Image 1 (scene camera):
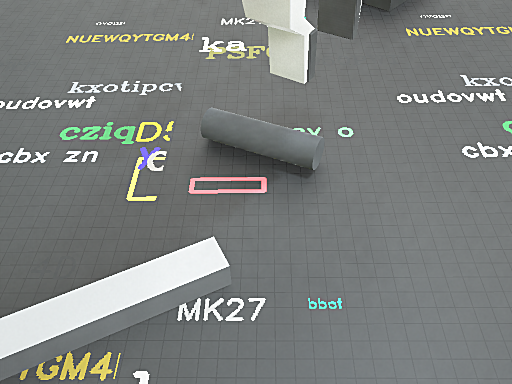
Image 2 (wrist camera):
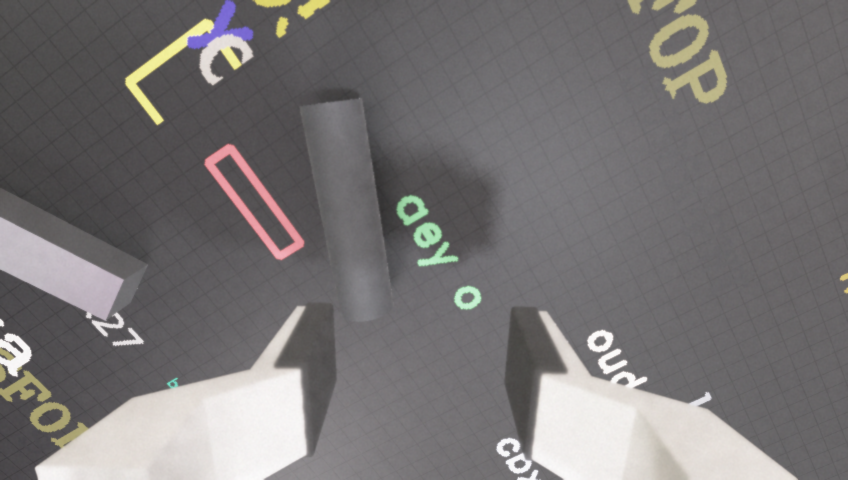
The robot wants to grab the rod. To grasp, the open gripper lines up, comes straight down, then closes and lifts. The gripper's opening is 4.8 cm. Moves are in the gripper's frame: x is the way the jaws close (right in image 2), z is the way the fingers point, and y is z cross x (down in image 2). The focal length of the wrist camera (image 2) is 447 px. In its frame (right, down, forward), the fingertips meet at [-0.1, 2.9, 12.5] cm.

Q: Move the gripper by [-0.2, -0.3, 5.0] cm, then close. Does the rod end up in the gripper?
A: No.

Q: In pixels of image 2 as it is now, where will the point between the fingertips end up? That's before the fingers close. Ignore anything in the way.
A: [416, 266]

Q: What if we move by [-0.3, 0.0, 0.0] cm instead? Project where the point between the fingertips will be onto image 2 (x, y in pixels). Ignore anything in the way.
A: [410, 344]

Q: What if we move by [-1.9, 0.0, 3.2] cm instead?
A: [367, 294]
